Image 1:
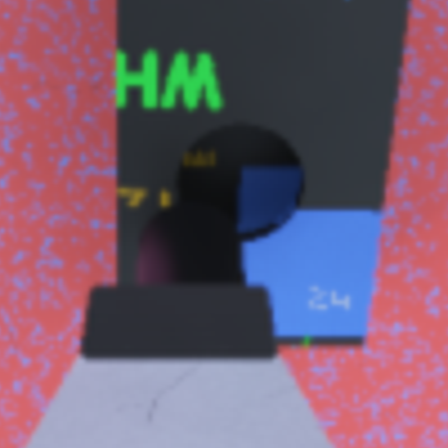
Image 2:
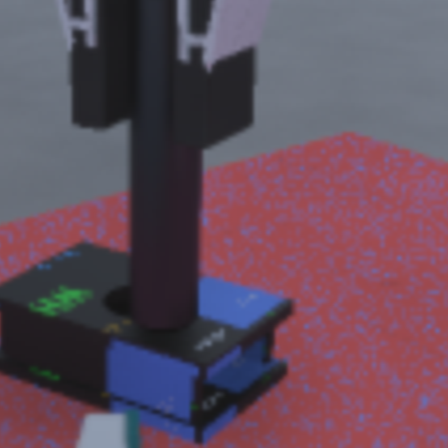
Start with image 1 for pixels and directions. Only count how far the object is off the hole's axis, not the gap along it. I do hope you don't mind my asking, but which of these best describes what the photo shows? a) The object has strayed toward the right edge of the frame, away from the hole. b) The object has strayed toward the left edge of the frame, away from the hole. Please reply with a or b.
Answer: b
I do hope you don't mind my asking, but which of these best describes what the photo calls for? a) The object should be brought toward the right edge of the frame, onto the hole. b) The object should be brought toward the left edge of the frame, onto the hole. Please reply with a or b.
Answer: a
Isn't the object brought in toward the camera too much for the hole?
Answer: No
